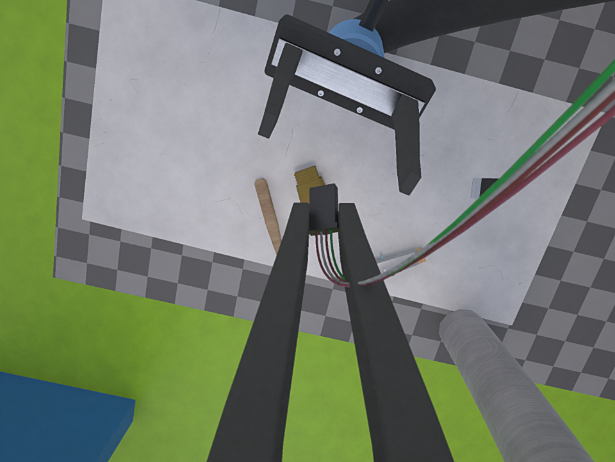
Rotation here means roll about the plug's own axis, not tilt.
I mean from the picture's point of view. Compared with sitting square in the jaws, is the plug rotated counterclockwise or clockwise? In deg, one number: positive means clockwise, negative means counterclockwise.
-21
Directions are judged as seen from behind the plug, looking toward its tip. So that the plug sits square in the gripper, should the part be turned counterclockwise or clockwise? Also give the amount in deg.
clockwise, 21°
